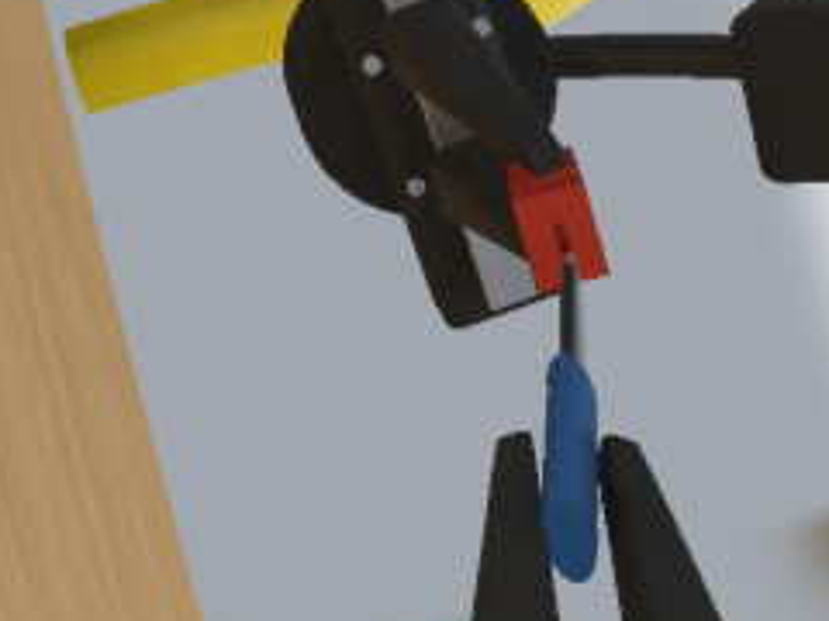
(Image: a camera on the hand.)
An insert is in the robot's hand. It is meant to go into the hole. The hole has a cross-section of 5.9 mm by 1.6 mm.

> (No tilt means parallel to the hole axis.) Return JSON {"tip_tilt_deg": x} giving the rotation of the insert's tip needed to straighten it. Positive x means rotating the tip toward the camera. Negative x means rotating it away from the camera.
{"tip_tilt_deg": -4.3}
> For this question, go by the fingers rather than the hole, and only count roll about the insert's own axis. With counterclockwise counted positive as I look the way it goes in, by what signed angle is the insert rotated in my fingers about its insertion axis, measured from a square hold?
22.1°
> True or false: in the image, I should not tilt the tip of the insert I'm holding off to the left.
False
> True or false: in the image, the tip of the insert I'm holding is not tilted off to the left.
True
